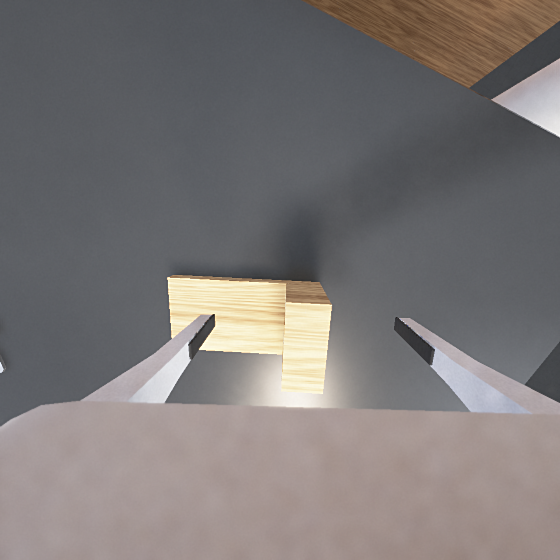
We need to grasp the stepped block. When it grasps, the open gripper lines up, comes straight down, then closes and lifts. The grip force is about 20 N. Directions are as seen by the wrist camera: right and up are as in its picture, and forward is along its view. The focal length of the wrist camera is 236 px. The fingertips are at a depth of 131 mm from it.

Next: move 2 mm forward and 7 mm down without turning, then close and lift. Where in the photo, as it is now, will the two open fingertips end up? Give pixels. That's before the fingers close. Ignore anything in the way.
(216, 332) and (393, 335)

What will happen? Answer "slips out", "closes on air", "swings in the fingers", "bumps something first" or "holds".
closes on air
